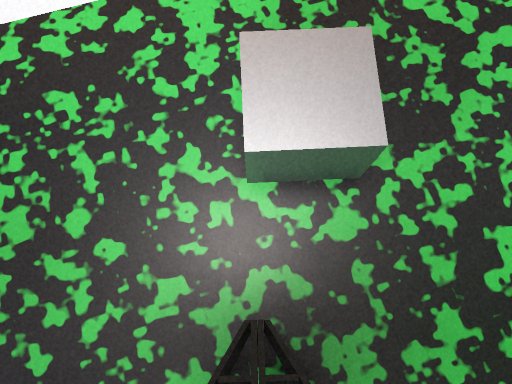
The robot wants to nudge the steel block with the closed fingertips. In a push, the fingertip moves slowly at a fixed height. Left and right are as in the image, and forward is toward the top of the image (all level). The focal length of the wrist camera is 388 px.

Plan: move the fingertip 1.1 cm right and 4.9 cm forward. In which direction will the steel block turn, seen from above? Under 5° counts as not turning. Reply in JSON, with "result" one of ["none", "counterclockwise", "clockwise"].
{"result": "none"}

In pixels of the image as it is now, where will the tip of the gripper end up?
(294, 155)

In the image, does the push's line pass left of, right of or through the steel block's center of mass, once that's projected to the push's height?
Through it

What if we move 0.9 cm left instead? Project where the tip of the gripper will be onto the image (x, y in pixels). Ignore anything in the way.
(223, 326)
